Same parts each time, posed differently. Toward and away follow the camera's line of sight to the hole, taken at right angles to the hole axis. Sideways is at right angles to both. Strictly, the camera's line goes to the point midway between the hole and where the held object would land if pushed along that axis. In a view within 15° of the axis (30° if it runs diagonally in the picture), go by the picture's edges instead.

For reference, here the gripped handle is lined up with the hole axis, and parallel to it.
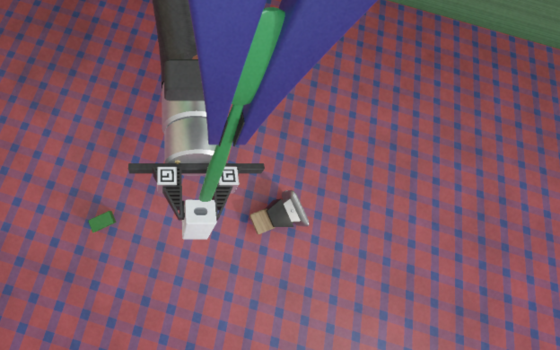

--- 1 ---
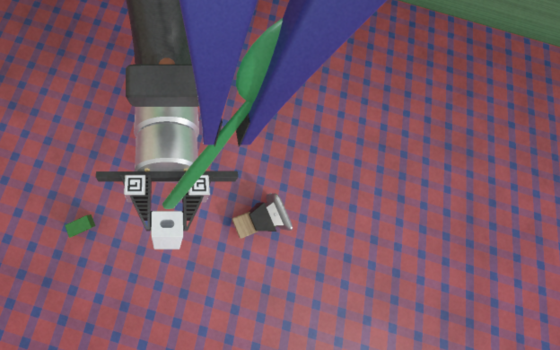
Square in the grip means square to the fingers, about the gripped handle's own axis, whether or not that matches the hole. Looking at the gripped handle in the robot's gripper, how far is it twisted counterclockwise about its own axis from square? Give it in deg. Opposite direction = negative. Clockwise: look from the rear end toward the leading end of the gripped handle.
1
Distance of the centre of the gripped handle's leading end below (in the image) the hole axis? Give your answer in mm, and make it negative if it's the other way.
-5.5
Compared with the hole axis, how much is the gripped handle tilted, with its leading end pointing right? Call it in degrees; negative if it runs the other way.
-17
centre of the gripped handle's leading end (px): [167, 207]
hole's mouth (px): [167, 223]

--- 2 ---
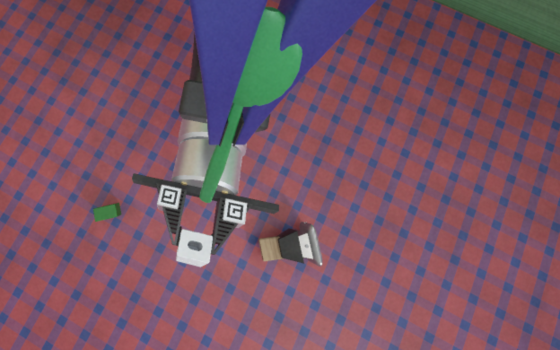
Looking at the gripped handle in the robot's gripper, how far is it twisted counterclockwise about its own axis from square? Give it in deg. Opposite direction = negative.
-26
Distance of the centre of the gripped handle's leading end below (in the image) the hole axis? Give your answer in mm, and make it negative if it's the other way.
-28.4
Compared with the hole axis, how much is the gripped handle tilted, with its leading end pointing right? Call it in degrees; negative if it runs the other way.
-1
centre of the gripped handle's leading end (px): [204, 200]
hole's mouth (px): [195, 245]
